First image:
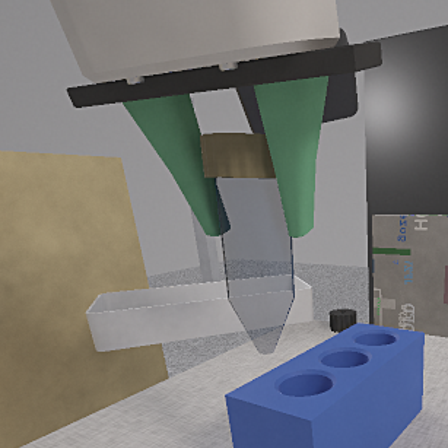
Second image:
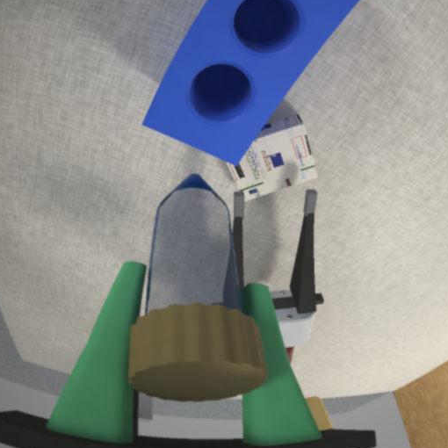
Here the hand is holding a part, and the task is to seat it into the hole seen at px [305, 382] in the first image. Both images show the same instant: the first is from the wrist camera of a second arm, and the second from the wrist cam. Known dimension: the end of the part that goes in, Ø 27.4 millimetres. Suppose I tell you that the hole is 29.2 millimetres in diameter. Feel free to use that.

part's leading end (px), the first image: (266, 351)
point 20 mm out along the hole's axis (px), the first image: (302, 347)
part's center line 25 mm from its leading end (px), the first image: (262, 296)
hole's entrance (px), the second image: (220, 94)
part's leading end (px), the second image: (194, 180)
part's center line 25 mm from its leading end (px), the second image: (192, 219)
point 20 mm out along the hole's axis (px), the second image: (219, 109)
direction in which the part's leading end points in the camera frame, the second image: [-0.21, -0.69, 0.70]
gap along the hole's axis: 29.0 mm
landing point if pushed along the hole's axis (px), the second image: (198, 148)
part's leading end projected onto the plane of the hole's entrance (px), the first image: (273, 408)

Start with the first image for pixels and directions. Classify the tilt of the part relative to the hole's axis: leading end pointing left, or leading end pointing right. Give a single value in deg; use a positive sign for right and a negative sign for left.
-2.1

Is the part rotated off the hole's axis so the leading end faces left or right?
left

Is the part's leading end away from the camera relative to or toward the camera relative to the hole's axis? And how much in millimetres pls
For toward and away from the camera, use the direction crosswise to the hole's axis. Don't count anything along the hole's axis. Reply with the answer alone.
24.9 mm toward

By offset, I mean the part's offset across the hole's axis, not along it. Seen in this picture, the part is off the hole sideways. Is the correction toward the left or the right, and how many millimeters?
Toward the right, 17.1 mm

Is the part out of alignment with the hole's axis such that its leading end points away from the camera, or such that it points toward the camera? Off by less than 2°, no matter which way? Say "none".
none

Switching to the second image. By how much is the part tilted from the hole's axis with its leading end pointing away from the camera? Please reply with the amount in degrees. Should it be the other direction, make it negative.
-0.6
